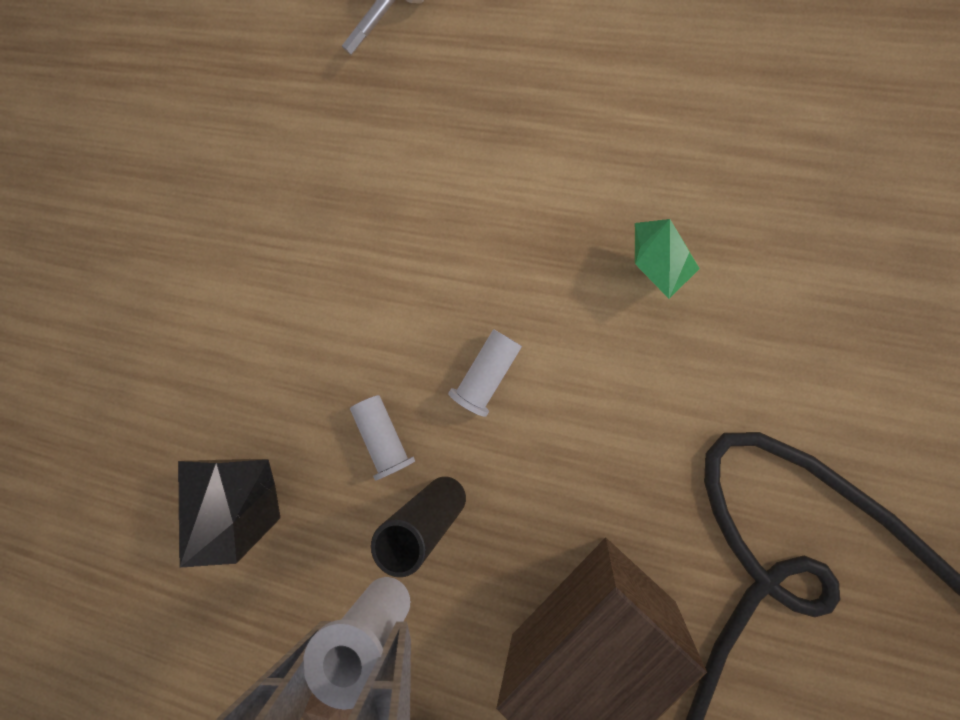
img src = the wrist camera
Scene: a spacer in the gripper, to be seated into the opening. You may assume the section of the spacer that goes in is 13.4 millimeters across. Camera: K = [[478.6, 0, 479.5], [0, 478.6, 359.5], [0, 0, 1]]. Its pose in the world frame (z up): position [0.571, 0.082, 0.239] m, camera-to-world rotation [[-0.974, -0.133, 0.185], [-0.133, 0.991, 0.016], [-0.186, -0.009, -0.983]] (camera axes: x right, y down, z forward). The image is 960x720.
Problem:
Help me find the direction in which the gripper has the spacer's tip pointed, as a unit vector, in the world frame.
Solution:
[0.06, 0.05, -1.00]

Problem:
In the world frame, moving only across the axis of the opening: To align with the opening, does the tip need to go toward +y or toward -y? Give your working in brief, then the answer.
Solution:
Move to the right ≈ -1.3 mm, along [-0.99, -0.13, 0.00]
Move toward the bottom of the picture ≈ -10.3 mm, along [-0.13, 0.99, 0.00]
y: -1.3 × -0.13 + -10.3 × 0.99 = -10.0 mm
=> -y

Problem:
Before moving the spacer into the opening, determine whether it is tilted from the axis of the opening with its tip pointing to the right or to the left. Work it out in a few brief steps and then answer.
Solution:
Tip at [387, 601]
30 mm back along its center line: [344, 662]
If it were straight, that would be at [336, 667]
The difference has a component of 8.6 px to the right
At about 4.24 px/mm, that's 8.6 / 4.24 = 2.0 mm
Its back end leans asin(2.0 / 30) = 4° that way, so its tip points to the left
=> left

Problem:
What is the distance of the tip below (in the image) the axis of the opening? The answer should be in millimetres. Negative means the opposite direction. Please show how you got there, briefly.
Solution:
Tip at [387, 601], opening at [397, 549]
Gap along the axis ≈ 11.5 mm
Pushed straight in, it lands at [401, 583]
Its miss has a component of 33.6 px toward the bottom of the picture
Scale that way ≈ 3.27 px/mm
Offset = 33.6 / 3.27 = 10.3 mm
=> 10.3

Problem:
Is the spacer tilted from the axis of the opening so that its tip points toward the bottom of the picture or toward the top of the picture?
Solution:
down

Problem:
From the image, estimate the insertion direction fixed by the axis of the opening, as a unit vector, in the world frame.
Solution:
[0.00, 0.00, -1.00]

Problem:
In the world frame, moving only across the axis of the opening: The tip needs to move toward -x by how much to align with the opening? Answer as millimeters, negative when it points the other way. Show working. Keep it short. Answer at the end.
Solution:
Move to the right ≈ -1.3 mm, along [-0.99, -0.13, 0.00]
Move toward the bottom of the picture ≈ -10.3 mm, along [-0.13, 0.99, 0.00]
x: -1.3 × -0.99 + -10.3 × -0.13 = 2.6 mm
=> -2.6
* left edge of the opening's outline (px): [375, 547]
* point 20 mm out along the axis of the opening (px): [370, 577]
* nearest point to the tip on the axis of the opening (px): [382, 564]
